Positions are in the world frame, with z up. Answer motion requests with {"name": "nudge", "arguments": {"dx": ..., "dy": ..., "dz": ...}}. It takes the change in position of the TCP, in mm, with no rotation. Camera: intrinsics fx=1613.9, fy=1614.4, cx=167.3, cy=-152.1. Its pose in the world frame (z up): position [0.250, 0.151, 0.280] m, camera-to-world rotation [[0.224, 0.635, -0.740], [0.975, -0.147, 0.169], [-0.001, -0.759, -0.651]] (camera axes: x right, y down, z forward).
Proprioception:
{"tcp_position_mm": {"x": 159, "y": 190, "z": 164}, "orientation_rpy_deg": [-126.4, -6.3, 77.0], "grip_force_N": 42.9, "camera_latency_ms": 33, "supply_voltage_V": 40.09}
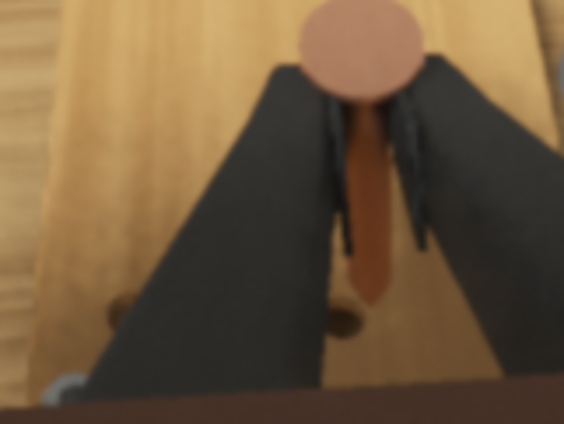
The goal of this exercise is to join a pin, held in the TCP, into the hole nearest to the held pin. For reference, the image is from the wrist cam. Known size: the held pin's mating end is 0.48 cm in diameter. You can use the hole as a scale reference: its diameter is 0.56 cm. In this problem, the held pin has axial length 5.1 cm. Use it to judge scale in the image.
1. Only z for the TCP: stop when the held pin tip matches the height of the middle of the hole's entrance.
{"name": "nudge", "arguments": {"dx": 0, "dy": 0, "dz": -5}}
